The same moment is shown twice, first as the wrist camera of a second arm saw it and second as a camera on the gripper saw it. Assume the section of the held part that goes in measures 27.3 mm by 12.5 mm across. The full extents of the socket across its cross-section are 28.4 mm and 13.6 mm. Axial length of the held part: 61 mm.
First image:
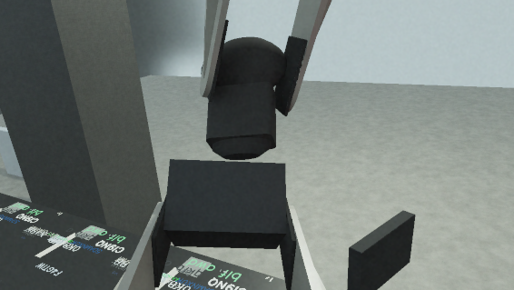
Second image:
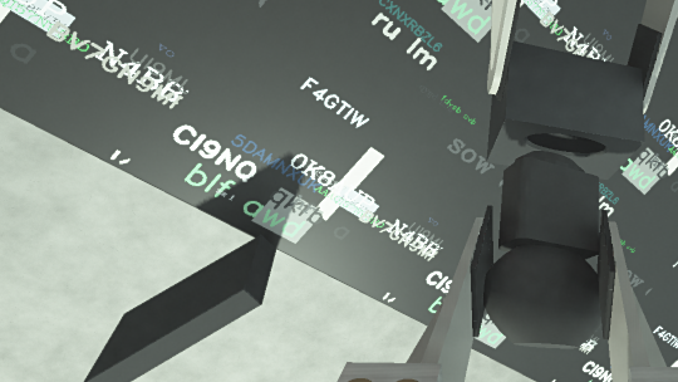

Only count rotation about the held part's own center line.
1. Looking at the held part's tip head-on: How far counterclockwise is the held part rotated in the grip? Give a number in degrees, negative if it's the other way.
+30
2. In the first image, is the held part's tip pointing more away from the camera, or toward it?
toward
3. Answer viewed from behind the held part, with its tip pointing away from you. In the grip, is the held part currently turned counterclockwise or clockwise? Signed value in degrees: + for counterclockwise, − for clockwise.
-30
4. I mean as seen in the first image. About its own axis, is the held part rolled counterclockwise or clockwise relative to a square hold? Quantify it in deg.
counterclockwise, 30 deg
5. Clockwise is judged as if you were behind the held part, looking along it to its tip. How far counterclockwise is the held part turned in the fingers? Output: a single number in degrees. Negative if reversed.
-30
